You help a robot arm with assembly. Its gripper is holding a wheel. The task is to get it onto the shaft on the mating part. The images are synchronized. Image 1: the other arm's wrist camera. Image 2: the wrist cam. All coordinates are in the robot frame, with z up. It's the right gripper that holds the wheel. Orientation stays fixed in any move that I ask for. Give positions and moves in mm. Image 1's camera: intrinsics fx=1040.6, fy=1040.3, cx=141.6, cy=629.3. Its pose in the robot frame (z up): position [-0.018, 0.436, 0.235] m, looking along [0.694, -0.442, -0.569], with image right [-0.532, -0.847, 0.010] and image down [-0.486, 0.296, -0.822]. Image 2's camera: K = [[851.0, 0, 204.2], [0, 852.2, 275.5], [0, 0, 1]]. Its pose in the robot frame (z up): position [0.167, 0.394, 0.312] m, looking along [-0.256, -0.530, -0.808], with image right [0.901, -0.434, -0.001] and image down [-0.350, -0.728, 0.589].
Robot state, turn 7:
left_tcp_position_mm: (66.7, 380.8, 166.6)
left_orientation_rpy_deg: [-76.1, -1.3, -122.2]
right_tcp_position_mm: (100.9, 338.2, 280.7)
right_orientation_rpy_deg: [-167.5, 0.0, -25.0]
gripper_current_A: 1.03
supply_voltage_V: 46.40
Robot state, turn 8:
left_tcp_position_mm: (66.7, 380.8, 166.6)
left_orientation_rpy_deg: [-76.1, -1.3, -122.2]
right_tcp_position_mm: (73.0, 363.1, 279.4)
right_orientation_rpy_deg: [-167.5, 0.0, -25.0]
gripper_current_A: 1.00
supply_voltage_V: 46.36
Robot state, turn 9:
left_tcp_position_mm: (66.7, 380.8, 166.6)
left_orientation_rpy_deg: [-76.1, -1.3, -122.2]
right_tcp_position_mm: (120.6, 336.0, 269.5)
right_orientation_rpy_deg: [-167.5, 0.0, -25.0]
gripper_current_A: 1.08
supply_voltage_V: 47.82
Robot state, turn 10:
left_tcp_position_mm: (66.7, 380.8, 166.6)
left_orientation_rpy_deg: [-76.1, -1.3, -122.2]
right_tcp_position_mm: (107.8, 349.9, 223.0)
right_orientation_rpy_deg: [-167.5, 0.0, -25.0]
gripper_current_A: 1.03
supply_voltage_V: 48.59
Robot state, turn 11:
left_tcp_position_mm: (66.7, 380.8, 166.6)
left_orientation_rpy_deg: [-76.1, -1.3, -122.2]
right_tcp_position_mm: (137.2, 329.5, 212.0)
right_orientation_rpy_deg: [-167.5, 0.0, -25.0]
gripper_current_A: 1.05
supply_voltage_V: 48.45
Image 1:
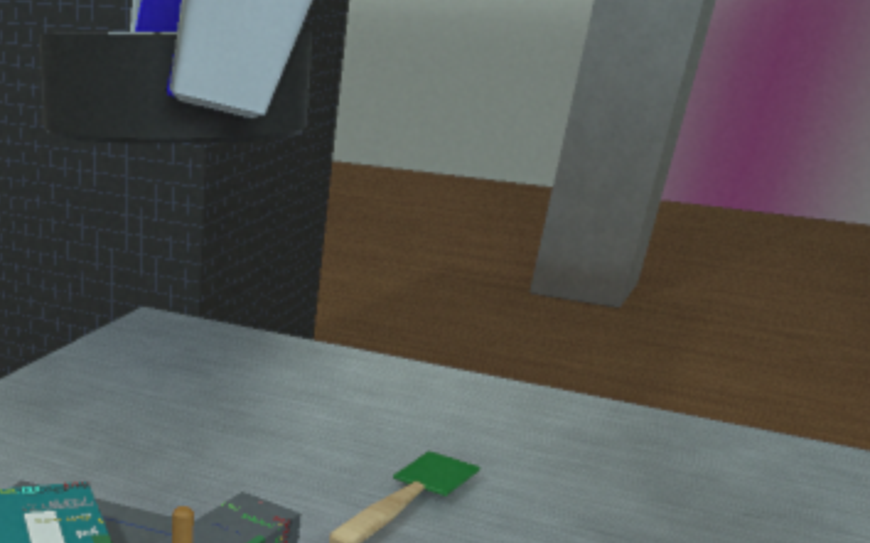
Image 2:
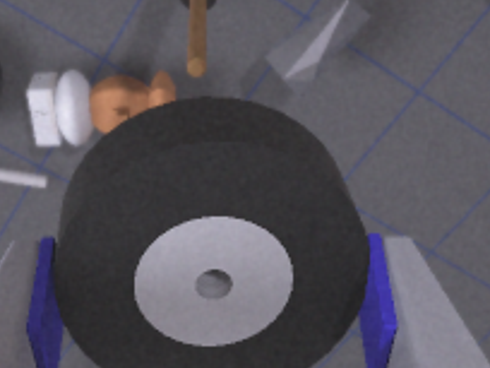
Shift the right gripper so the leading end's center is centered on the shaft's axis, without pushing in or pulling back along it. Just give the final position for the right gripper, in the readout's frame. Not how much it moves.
(134.0, 327.2, 212.0)
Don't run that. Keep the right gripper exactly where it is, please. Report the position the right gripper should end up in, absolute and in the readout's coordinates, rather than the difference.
(137.2, 329.5, 212.0)
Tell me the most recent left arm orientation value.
[-76.1, -1.3, -122.2]
